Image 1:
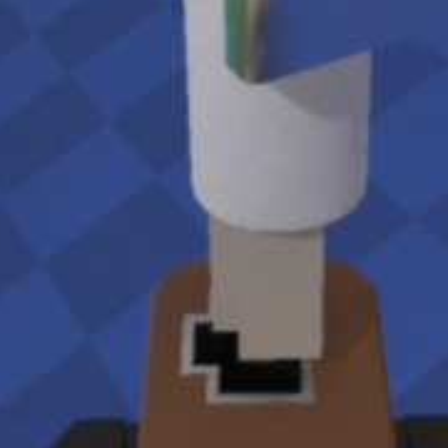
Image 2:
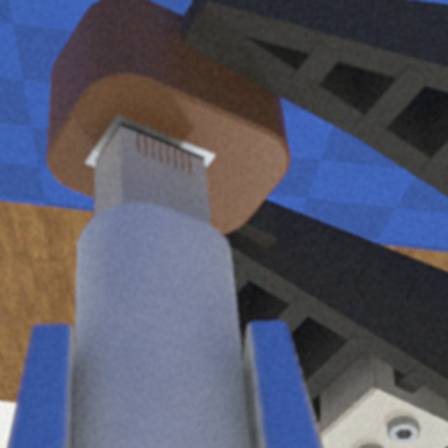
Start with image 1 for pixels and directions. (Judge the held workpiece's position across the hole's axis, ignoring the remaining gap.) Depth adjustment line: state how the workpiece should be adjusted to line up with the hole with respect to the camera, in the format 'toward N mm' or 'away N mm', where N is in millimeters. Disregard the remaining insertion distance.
toward 1 mm

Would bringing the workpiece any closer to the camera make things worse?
No

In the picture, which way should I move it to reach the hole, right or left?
left
